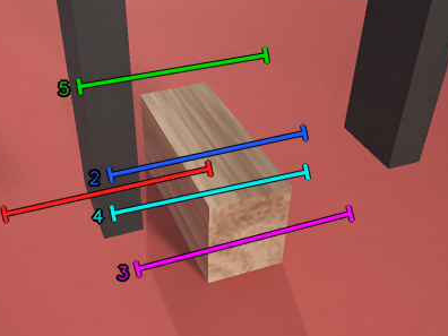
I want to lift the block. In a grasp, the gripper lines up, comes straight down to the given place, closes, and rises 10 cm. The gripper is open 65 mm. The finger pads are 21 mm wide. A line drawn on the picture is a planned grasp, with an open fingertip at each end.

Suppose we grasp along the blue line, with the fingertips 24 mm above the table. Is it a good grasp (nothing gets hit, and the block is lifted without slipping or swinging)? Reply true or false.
true
